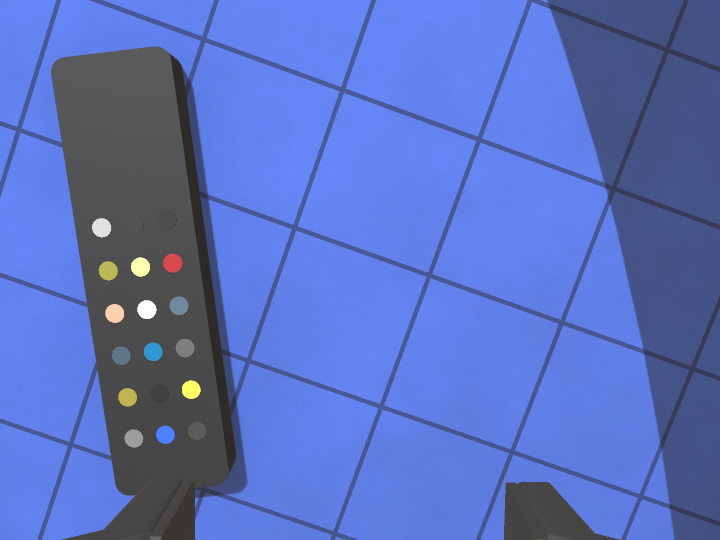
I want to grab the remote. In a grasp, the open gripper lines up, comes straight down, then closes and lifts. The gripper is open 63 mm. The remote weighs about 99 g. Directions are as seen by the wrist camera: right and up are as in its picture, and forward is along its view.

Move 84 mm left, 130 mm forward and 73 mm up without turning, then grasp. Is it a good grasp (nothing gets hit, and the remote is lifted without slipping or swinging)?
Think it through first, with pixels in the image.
Open fingertips: (54, 212) and (218, 213)
Their height above the table: 5 mm
Way in: clear.
The fingers overlap it by 13 mm from their tips.
Width at the pads: 45 mm
Once gripped, the pads press on it about 10° from head-on.
Weight: about 99 g
Center of mass: (148, 275), 23 mm horizontally from the middle of where it's gripped
The pads can hold that.
Answer: Yes.

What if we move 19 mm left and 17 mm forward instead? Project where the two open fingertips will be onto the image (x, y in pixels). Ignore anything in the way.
(128, 493) and (405, 495)

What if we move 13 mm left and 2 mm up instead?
(131, 510) and (440, 513)

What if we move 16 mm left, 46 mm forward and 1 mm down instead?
(176, 464) and (412, 466)
